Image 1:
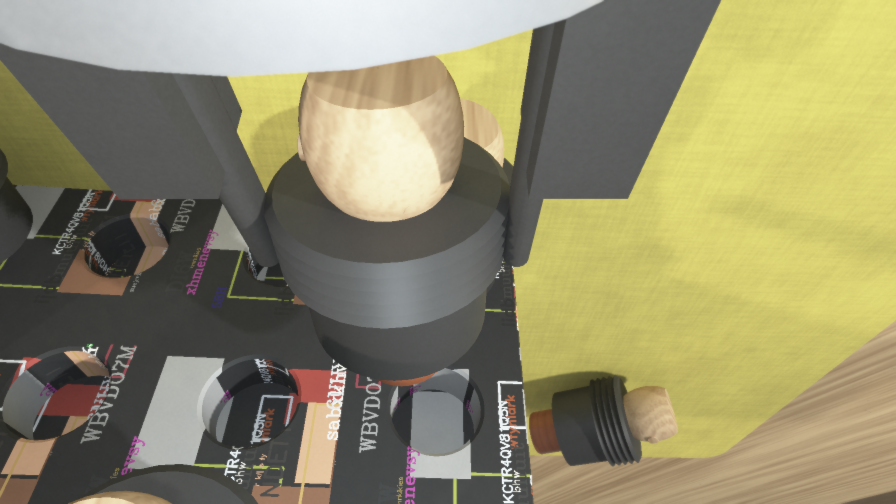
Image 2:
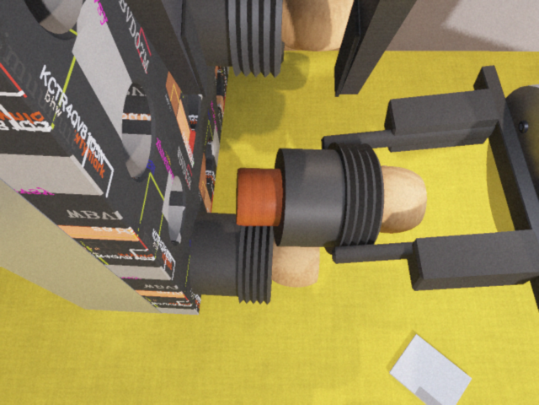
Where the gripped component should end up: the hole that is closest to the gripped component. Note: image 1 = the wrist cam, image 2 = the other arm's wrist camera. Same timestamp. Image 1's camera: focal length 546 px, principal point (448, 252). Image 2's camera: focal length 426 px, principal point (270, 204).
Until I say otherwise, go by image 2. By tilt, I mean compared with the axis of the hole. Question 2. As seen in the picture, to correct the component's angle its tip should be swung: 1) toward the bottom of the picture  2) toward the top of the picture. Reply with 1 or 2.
2

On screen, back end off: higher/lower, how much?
Higher, 2°

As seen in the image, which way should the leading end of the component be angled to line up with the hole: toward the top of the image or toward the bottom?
top

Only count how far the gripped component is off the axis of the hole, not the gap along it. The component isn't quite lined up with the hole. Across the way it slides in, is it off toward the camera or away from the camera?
away

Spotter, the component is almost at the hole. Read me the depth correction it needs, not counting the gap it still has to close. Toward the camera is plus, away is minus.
+10 mm

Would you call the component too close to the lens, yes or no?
No

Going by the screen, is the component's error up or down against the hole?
The error is up on the screen.

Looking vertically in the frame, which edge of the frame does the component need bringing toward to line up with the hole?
The bottom edge

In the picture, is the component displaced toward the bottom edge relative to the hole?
No

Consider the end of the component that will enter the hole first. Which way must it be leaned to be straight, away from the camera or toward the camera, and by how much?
Away from the camera, 8°
